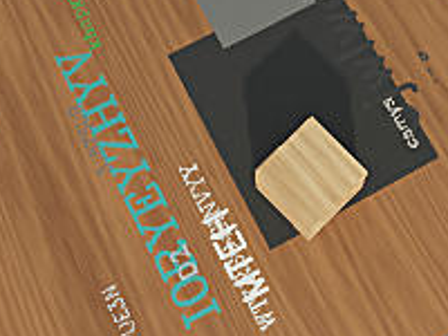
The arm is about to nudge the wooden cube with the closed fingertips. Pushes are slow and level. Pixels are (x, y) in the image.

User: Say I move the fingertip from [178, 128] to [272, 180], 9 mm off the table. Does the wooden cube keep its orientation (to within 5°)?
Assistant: No
